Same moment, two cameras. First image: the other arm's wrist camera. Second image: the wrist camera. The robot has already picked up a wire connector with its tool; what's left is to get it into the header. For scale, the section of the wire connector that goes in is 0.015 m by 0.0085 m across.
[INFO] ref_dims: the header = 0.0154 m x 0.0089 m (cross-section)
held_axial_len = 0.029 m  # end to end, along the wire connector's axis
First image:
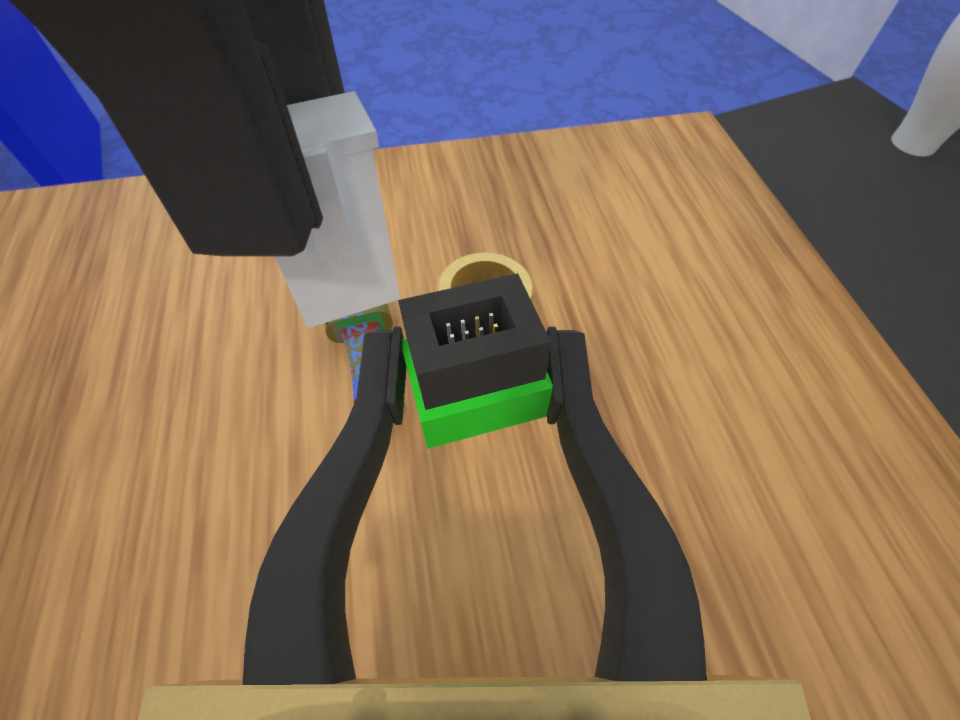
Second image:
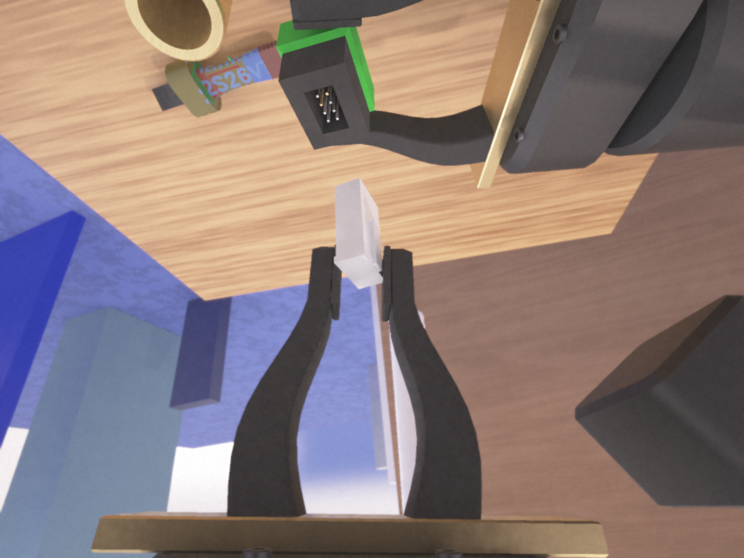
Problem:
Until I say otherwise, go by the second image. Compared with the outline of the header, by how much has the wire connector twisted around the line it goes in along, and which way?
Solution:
Anticlockwise, 7°.

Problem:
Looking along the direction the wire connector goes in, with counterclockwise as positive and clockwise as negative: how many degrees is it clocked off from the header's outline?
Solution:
7°

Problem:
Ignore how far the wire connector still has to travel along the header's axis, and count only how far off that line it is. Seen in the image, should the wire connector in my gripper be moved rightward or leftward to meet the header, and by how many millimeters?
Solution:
Leftward, 9.9 mm

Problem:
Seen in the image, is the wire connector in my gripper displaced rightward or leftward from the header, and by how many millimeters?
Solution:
Rightward, 9.9 mm

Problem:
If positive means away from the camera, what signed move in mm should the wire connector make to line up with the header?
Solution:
-18.7 mm

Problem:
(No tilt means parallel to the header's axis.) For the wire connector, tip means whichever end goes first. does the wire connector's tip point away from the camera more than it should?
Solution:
yes

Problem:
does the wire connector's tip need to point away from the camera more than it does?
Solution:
no

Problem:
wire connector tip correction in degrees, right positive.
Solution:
3

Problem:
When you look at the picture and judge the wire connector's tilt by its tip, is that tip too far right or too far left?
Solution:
The tip is too far left.

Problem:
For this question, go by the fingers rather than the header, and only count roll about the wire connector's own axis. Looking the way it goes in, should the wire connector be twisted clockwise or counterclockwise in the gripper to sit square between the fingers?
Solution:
It should be twisted clockwise in the gripper.
